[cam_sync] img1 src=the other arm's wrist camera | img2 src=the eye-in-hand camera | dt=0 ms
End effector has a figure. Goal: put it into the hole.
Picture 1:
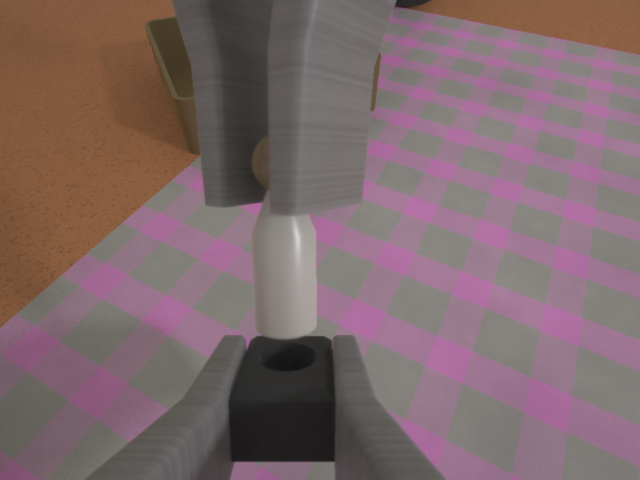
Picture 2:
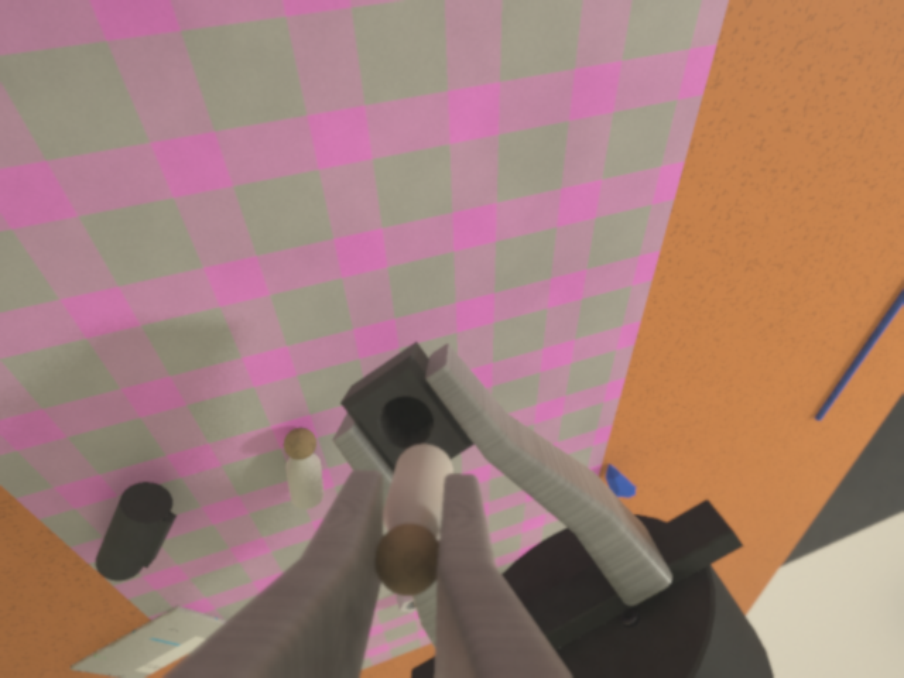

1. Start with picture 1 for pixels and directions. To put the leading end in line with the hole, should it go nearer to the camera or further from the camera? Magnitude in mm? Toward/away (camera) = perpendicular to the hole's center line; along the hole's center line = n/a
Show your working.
Picture 1: leading end at (286,327), hole at (288,356)
Picture 2: leading end at (424,469), hole at (405,422)
Let g be the gap along the axis, d the offset away from picture 1's camera, and s the offset to the right in picture 1
s ≈ -0.3 mm
In picture 1 it looks 5.9 mm out along the axis: 0.88 g + 0.47 d = 5.9
In picture 2 it looks 6.9 mm across the axis (right is positive): -0.83 d + 0.56 s = 6.9
Solving: g = 11.3 mm, d = -8.5 mm
=> 8.5 mm further
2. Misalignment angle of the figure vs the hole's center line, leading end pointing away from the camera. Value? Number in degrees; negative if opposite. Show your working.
Leading end at (286,327)
20 mm back along its center line: (283,232)
If it were straight, that would be at (284,232)
The difference has a component of 0.1 px further from the camera
At about 0.98 px/mm, that's 0.1 / 0.98 = 0.1 mm
Its rear end leans asin(0.1 / 20) = 0° that way
=> 0
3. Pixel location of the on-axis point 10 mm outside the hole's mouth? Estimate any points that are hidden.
(287,316)
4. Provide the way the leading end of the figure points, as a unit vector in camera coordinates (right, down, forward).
[0.01, 0.98, 0.21]
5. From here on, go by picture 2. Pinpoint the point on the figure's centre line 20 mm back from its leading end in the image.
(416,516)
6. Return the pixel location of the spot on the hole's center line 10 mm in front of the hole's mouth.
(401,439)
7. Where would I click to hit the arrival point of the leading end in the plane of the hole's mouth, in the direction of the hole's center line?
(427,449)
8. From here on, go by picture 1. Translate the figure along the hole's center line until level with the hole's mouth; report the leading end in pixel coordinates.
(286,376)
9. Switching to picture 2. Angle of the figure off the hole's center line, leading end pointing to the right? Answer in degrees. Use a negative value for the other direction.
0
